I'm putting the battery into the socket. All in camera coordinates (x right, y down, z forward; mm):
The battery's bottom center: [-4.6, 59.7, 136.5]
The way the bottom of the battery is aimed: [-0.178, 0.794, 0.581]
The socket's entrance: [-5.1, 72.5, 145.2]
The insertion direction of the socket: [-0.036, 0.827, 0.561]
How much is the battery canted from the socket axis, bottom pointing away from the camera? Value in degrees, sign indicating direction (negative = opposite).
2
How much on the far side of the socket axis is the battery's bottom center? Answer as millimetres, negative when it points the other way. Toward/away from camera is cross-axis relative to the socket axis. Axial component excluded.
0.0
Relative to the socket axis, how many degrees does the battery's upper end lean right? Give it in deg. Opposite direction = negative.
8
